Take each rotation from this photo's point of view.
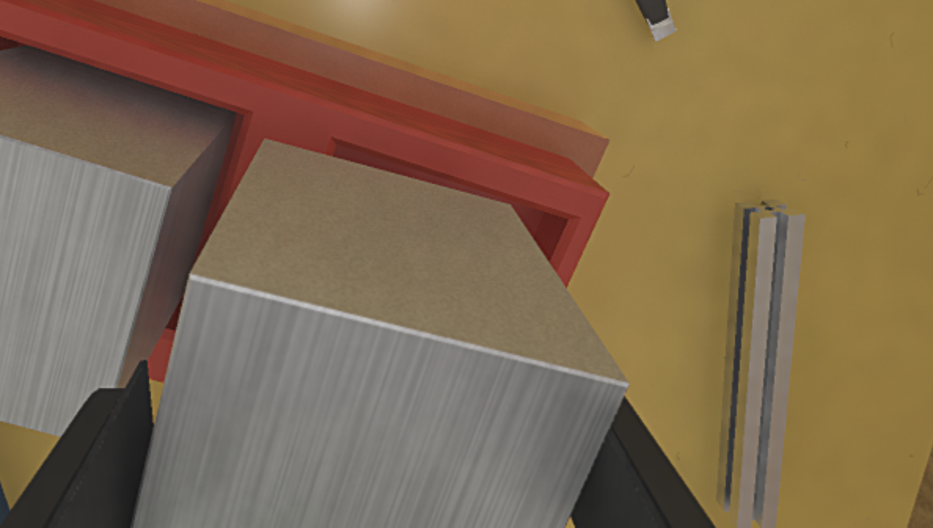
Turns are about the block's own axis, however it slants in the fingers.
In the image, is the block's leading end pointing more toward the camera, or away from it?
away

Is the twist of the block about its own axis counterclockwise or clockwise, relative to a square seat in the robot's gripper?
clockwise
